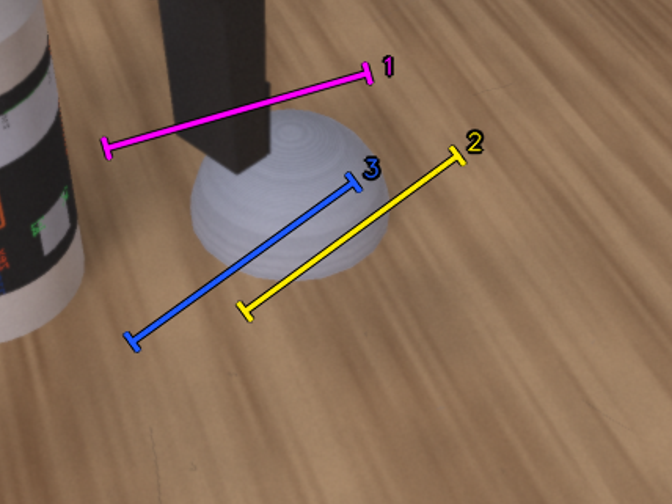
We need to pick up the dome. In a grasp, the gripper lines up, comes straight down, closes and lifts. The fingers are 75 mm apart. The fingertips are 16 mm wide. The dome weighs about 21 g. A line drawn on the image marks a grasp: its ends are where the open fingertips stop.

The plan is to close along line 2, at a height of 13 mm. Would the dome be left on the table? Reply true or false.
true
